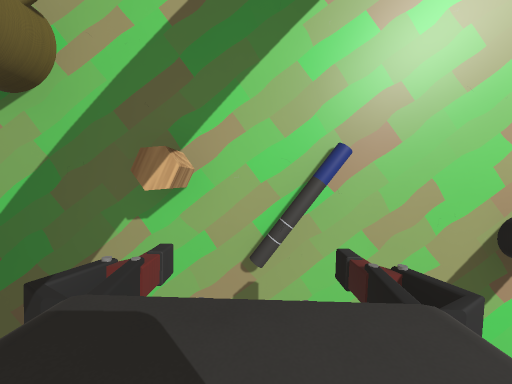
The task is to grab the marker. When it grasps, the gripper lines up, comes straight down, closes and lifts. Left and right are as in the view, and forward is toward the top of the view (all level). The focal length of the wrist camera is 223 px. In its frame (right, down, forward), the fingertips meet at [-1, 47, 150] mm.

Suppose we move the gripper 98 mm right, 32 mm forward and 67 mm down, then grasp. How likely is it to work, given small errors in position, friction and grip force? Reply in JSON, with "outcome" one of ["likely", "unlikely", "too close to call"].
{"outcome": "unlikely"}

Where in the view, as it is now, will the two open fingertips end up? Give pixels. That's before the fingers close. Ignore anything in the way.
[300, 202] and [413, 205]
